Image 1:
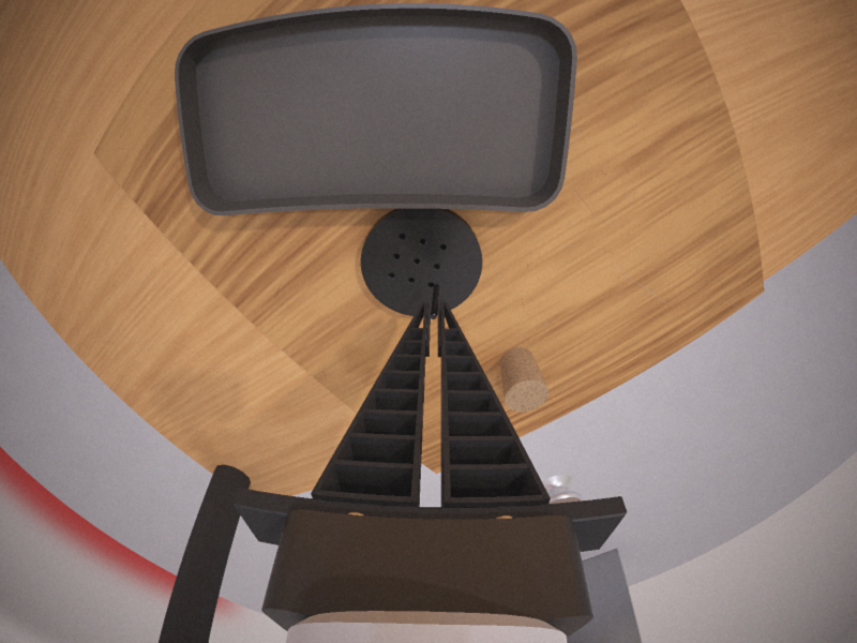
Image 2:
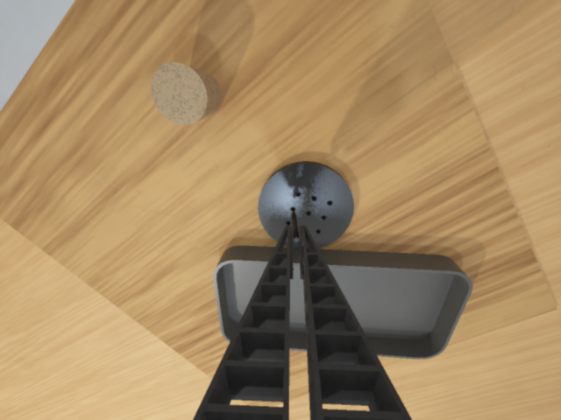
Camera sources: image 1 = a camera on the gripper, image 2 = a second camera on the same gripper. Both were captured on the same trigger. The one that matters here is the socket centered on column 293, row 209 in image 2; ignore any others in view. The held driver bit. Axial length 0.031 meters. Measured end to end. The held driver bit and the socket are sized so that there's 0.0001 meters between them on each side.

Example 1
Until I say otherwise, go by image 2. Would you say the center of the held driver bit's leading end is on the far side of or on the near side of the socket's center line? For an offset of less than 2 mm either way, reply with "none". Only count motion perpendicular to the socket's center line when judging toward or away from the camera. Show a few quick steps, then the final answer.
Image 2: tip at (293, 213), socket at (293, 209)
Image 1: tip at (436, 286), socket at (436, 266)
Let g be the gap along the axis, d the offset away from image 2's camera, and s the offset to the right in image 2
s ≈ 0.4 mm
In image 2 it looks 2.8 mm out along the axis: 0.43 g + 0.9 d = 2.8
In image 1 it looks 10.3 mm out along the axis: 0.44 g - 0.89 d - 0.1 s = 10.3
Solving: g = 15.2 mm, d = -4.1 mm
Final answer: near side
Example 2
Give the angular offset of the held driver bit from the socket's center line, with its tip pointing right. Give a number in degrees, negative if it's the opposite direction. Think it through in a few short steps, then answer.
Tip at (293, 213)
30 mm back along its center line: (296, 238)
If it were straight, that would be at (292, 237)
The difference has a component of 4.2 px right
At about 1.8 px/mm, that's 4.2 / 1.8 = 2.3 mm
Its back end leans asin(2.3 / 30) = 4° that way, so its tip points left
Final answer: -4
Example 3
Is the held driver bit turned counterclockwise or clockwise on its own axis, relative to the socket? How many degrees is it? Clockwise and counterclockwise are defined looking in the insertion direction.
Unclear from this view: somewhere between 22° clockwise and 24° counterclockwise. A closer look or another angle would help.
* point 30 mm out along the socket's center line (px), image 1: (438, 293)
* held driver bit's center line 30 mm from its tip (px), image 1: (433, 315)
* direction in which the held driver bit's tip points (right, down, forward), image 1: [0.07, -0.54, 0.84]
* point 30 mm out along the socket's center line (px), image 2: (291, 230)
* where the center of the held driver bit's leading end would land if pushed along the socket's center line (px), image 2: (293, 204)
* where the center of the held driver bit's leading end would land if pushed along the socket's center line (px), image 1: (435, 273)
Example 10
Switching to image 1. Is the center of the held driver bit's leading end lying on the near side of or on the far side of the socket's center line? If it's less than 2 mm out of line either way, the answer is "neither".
far side
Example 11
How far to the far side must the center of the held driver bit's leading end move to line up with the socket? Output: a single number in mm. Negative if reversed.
-4.1
